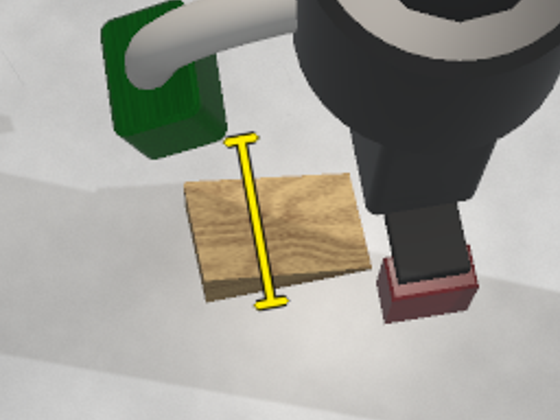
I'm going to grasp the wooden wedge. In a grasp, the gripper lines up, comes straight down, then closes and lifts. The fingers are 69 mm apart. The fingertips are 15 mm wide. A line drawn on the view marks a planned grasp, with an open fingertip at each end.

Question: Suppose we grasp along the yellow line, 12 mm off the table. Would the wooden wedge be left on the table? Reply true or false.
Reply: false
